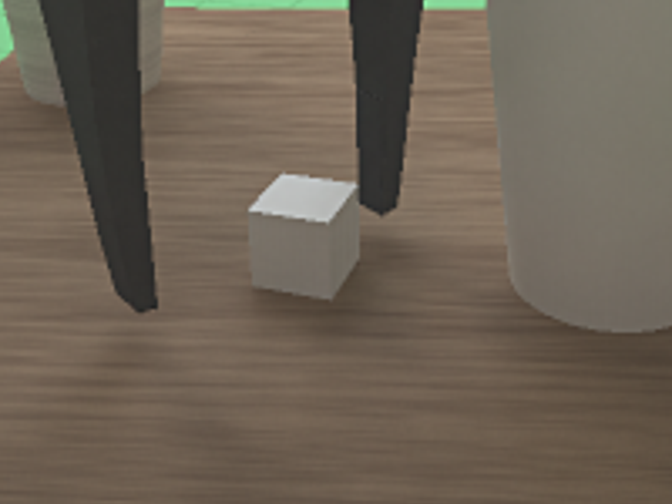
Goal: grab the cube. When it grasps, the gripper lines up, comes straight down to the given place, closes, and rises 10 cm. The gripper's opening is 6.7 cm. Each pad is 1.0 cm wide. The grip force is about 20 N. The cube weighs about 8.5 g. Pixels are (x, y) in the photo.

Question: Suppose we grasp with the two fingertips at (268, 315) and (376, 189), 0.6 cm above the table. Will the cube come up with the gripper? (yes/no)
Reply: yes
